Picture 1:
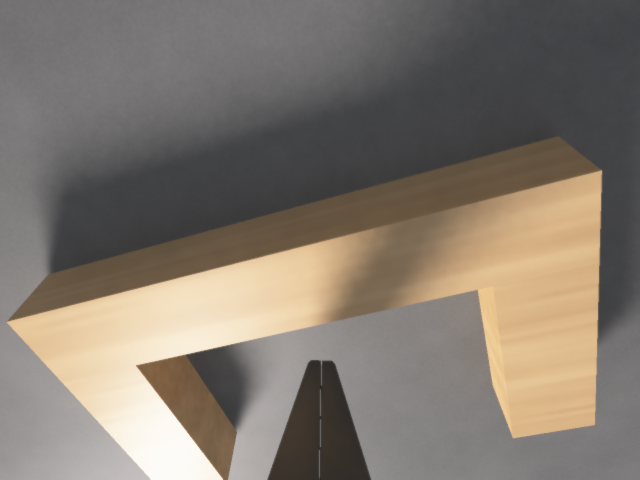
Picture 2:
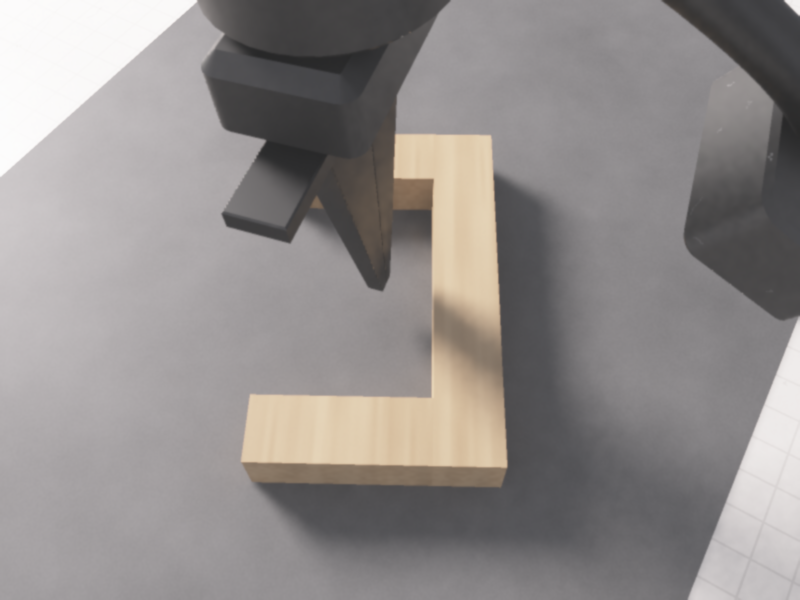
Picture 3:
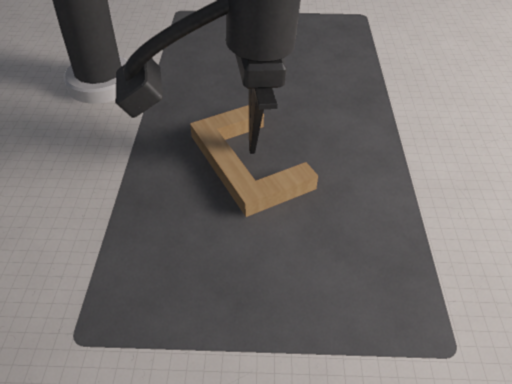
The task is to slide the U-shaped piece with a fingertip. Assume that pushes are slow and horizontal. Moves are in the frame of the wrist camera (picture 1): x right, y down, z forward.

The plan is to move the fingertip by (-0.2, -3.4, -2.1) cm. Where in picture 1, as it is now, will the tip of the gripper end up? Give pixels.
(314, 249)

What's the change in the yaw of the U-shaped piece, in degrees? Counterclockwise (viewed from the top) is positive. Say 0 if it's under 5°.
0
